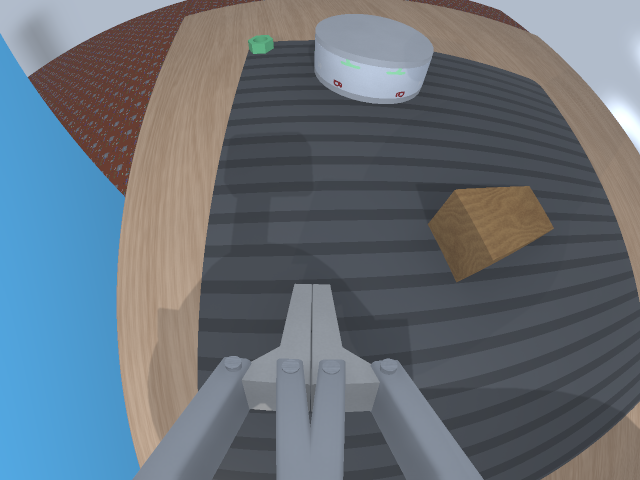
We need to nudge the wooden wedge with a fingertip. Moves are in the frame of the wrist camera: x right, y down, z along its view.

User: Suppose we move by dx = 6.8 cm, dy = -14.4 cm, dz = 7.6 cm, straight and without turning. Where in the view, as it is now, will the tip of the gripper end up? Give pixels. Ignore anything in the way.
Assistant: [402, 86]

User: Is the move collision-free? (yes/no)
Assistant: no
